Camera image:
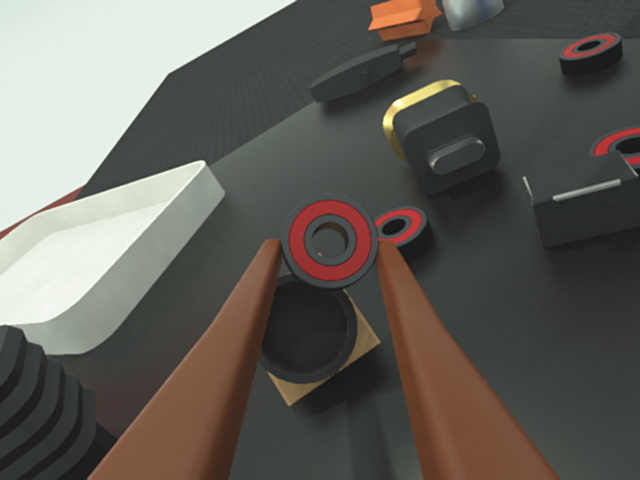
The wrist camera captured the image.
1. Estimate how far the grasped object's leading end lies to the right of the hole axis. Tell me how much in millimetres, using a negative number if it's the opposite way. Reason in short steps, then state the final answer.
Leading end at [327, 245], hole at [302, 326]
Gap along the axis ≈ 7.7 mm
Pushed straight in, it lands at [327, 250]
Its miss has a component of 25.1 px right
Scale that way ≈ 3.47 px/mm
Offset = 25.1 / 3.47 = 7.2 mm
Final answer: 7.2
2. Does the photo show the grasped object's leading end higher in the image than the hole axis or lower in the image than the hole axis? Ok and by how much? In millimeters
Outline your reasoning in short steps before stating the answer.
Leading end at [327, 245], hole at [302, 326]
Gap along the axis ≈ 7.7 mm
Pushed straight in, it lands at [327, 250]
Its miss has a component of 75.9 px toward the top of the picture
Scale that way ≈ 3.48 px/mm
Offset = 75.9 / 3.48 = 21.8 mm
Final answer: 21.8 mm higher
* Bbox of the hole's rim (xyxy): [256, 280, 348, 374]
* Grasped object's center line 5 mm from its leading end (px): [329, 242]
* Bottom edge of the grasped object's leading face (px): [328, 291]
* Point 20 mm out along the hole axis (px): [297, 325]
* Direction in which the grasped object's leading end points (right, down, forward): [-0.06, 0.20, 0.98]
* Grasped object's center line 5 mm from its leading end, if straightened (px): [327, 242]
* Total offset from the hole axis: 23.0 mm
